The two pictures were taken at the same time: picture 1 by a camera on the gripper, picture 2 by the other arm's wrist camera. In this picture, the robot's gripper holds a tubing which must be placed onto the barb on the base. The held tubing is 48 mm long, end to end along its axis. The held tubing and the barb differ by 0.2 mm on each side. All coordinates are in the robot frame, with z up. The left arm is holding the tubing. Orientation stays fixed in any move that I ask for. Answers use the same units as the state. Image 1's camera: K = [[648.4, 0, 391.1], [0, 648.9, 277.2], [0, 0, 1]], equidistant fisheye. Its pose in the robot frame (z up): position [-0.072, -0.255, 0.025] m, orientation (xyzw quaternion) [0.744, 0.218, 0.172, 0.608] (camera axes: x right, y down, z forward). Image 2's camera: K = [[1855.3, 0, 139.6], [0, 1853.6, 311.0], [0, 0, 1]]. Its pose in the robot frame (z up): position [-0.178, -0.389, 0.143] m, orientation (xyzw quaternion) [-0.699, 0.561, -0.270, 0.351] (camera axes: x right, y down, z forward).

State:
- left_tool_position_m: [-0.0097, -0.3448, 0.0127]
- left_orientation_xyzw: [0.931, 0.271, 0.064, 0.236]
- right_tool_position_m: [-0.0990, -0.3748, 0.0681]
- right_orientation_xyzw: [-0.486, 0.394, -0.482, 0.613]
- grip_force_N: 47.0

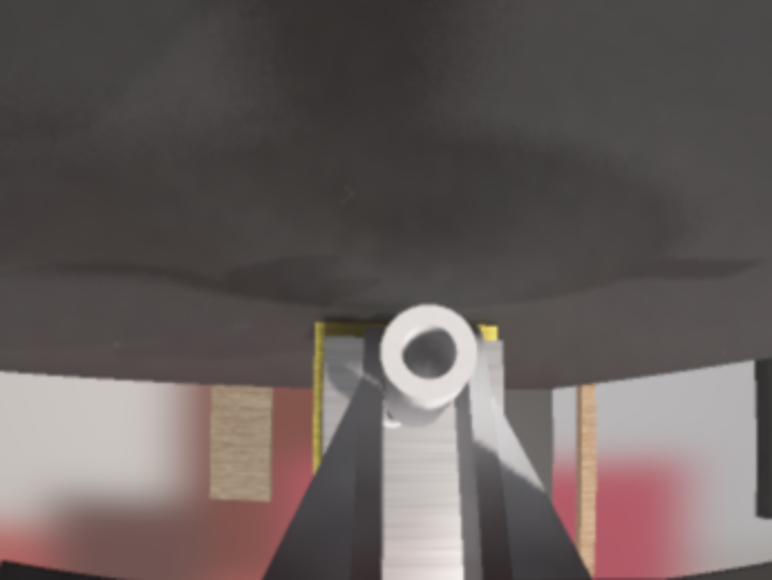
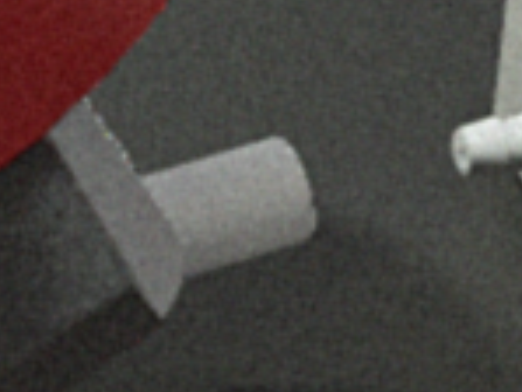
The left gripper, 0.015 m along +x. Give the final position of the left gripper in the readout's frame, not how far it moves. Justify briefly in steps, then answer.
Now at [-0.0097, -0.3448, 0.0127]
Move by [0.0150, 0.0000, 0.0000]
x: -0.0097 + 0.0150 = 0.0053
y: -0.3448 + 0.0000 = -0.3448
z: 0.0127 + 0.0000 = 0.0127
Final answer: [0.0053, -0.3448, 0.0127]
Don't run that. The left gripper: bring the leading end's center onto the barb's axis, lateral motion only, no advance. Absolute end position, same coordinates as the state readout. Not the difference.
[-0.0116, -0.3457, 0.0159]
